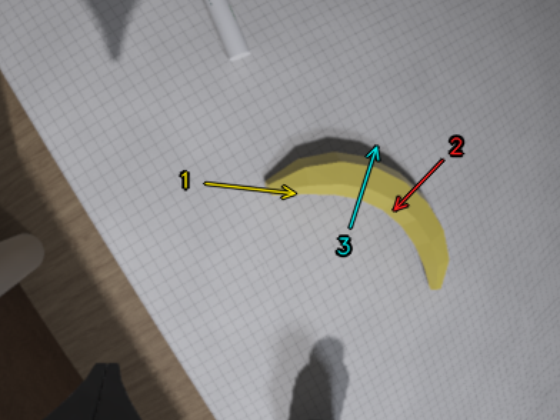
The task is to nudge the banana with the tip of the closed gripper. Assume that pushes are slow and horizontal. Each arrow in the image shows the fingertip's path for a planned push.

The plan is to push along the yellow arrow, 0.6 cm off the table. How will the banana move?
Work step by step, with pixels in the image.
The push goes from (205, 183) to (294, 193).
In the image, it goes mostly right.
The center of mass is at (384, 203).
The push's line passes through the center of mass.
Pushing right, through the center of mass, slides it with almost no turn.
Answer: It slides along with almost no turn.
